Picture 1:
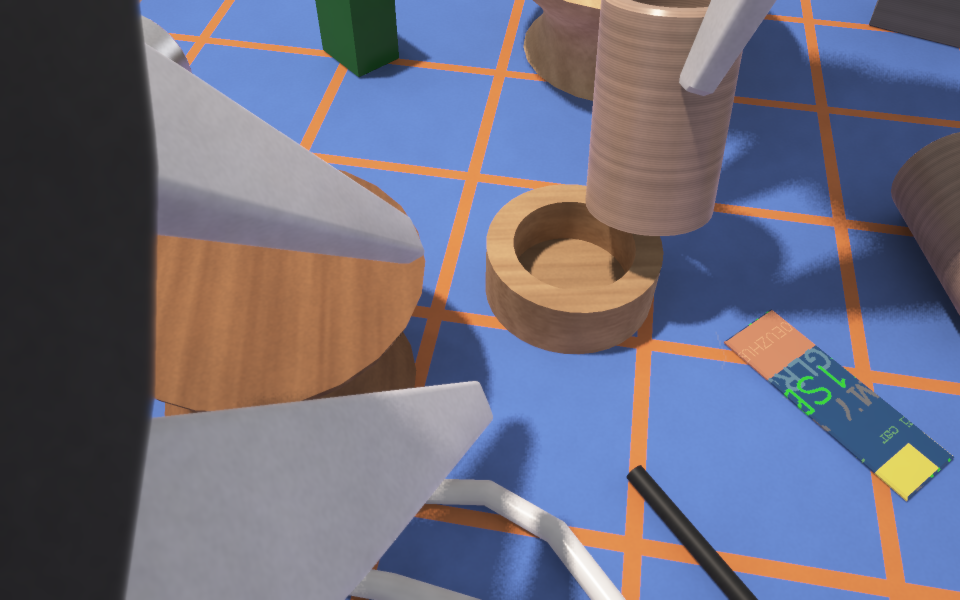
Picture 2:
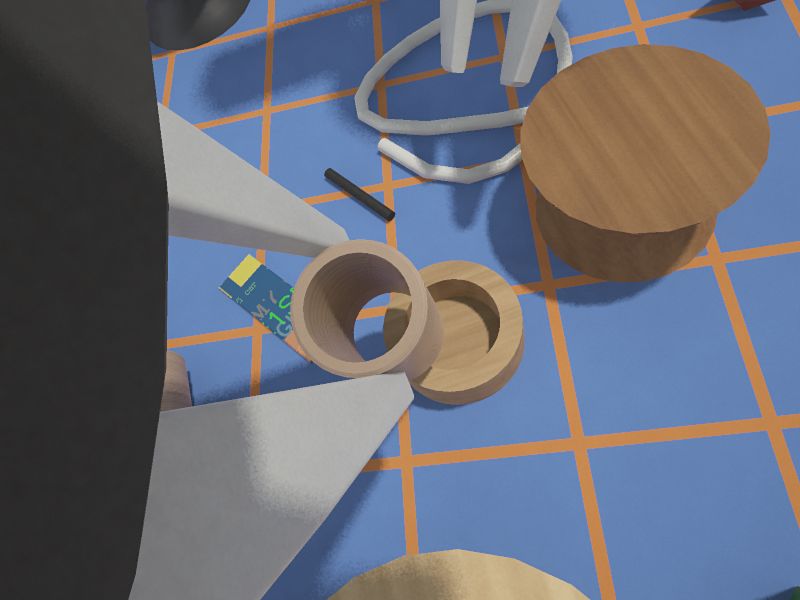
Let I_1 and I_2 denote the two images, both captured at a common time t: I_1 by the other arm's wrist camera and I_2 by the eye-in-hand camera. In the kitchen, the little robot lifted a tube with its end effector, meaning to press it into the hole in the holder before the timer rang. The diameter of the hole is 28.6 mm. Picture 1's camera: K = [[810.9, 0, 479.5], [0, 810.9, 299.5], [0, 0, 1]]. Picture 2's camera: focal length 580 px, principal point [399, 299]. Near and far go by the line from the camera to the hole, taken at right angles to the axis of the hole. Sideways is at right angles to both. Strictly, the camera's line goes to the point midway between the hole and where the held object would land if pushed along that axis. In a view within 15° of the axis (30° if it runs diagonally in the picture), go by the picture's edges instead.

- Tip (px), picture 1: [648, 203]
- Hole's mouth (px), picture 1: [574, 244]
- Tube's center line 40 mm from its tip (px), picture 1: [671, 23]
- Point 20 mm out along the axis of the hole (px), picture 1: [583, 179]
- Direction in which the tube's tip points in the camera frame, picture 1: [0.01, 0.82, 0.58]
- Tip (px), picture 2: [392, 332]
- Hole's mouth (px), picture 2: [451, 322]
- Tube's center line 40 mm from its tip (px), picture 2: [363, 311]
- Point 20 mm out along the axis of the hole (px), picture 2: [439, 295]
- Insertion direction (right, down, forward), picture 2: [0.23, 0.40, 0.89]
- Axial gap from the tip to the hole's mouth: 11.1 mm
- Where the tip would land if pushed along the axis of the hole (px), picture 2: [401, 345]
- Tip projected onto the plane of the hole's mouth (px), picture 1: [640, 238]
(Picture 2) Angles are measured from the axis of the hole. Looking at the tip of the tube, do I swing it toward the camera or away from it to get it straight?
Toward
